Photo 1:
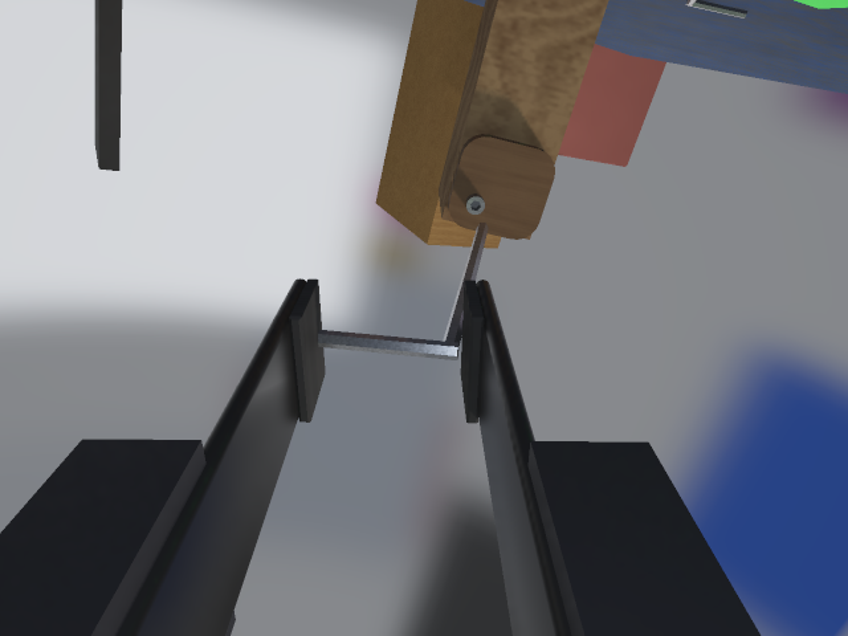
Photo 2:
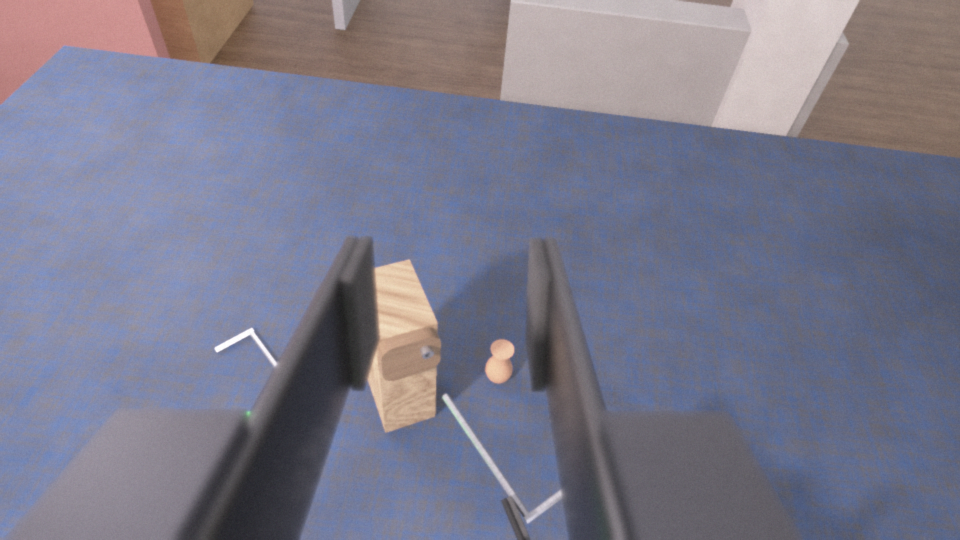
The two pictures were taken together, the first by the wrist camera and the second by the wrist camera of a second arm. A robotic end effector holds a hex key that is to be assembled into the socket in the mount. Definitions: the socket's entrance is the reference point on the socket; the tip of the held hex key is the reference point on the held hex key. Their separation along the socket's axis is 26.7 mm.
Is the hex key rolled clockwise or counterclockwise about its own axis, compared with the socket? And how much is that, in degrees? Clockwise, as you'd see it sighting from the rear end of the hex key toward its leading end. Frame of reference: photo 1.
Can't tell exactly from this view: somewhere between 1.0° counterclockwise and 32.0° counterclockwise. A closer look or another angle would help.
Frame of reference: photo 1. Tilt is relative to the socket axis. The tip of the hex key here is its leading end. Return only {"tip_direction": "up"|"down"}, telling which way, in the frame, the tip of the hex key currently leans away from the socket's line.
{"tip_direction": "up"}
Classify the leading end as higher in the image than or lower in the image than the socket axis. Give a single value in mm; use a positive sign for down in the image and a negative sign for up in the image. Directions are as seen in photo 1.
0.1
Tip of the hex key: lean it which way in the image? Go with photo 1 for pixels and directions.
Left
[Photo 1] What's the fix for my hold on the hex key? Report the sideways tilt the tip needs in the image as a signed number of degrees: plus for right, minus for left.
-10.4°
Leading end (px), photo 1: (482, 227)
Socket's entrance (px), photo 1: (475, 205)
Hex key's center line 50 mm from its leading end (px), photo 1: (464, 294)
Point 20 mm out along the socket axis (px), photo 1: (481, 220)
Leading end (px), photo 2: (444, 395)
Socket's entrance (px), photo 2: (428, 355)
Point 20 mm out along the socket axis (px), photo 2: (440, 385)
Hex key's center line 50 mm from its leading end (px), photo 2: (497, 471)
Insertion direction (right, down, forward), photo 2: [-0.38, -0.72, 0.57]
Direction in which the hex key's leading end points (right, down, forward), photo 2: [-0.53, -0.61, 0.58]
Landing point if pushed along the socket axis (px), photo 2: (428, 355)
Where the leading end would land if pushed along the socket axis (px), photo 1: (475, 206)
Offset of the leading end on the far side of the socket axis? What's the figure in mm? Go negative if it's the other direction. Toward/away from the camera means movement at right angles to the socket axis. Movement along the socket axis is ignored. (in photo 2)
-0.1
